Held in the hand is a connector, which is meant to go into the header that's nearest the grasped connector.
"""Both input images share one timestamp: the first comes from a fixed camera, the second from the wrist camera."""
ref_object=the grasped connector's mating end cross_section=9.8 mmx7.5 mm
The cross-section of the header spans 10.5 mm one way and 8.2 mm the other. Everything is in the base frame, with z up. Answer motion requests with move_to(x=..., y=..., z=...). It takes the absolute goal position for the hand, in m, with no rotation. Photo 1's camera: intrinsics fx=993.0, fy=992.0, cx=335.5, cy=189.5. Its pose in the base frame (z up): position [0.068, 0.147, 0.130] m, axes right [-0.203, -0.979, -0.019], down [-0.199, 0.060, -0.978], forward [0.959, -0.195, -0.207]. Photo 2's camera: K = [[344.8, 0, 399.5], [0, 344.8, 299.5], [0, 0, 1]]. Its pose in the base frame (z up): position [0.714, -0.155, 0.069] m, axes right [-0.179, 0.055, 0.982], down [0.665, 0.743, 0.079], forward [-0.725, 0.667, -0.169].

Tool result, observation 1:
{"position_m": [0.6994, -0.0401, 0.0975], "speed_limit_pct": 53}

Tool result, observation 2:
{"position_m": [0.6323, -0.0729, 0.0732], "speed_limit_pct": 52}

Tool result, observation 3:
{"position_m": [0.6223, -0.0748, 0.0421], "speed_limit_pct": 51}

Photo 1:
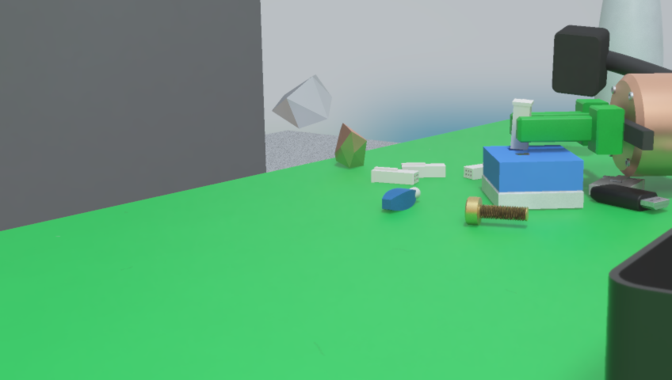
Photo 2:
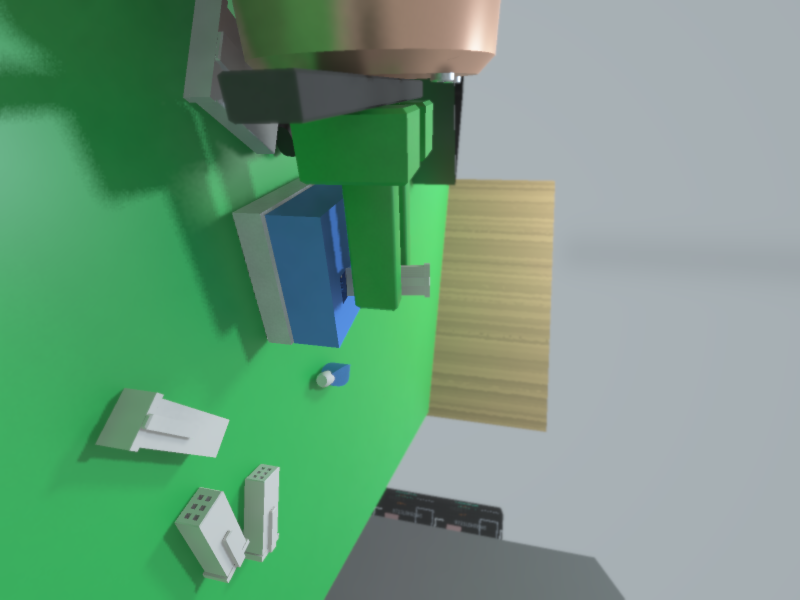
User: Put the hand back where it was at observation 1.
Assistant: move_to(x=0.6994, y=-0.0401, z=0.0975)
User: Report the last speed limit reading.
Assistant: 51%
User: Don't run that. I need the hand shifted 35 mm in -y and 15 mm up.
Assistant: move_to(x=0.6223, y=-0.1098, z=0.0571)
